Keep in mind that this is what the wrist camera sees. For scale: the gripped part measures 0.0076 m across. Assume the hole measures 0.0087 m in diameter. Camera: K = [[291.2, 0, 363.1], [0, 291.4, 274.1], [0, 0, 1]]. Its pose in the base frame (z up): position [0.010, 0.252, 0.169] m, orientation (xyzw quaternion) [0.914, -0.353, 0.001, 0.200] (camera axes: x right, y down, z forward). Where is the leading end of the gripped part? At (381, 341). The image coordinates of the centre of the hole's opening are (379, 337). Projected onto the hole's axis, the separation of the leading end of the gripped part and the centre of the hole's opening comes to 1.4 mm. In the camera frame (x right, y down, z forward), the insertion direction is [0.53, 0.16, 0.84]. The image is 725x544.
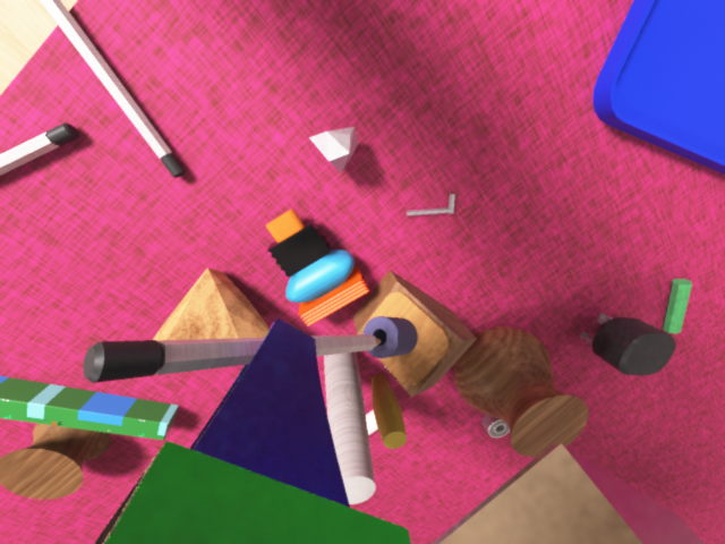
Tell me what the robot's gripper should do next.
Shift the gripped part 2 mm toward the top of the picture and 2 mm away from the viewer. Then guide it straight in.
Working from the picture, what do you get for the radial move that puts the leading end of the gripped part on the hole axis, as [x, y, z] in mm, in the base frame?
[-0.1, 1.7, -2.1]
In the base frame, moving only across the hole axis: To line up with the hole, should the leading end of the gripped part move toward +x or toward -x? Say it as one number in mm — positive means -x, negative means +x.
0
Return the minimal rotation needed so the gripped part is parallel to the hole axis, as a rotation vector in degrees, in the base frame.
[0, 0, 0]
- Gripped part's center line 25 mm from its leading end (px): (354, 343)
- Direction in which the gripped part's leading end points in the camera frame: [0.53, 0.16, 0.84]
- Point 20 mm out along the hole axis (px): (359, 338)
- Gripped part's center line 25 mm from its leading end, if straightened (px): (354, 343)
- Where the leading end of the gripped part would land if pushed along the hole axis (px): (382, 341)
